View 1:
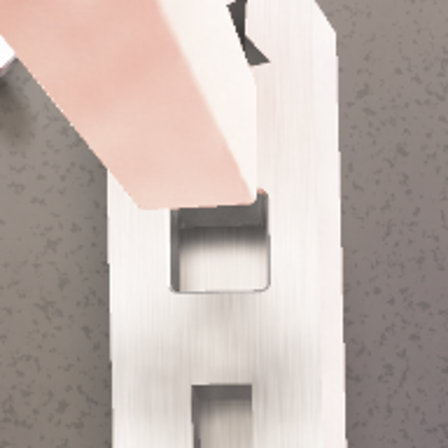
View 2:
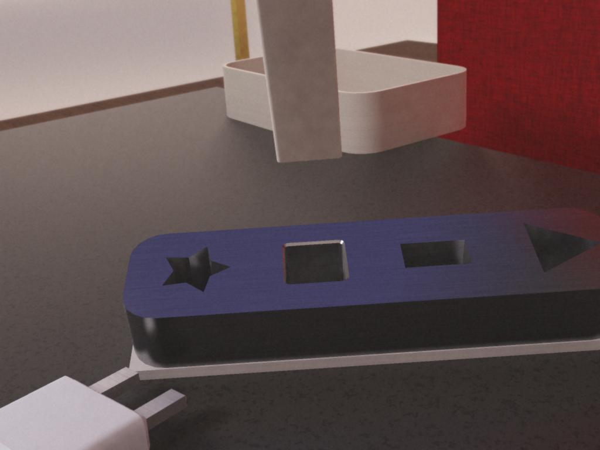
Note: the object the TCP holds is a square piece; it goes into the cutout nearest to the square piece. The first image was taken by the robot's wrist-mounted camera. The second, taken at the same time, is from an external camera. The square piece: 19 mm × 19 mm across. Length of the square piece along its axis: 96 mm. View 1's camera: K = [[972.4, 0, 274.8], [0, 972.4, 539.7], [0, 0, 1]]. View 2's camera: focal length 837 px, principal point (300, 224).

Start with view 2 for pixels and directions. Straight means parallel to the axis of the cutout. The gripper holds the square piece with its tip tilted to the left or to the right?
The tip is tilted to the right.
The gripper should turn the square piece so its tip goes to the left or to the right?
So the tip goes to the left.
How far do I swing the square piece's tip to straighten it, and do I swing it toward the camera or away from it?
9°, toward the camera
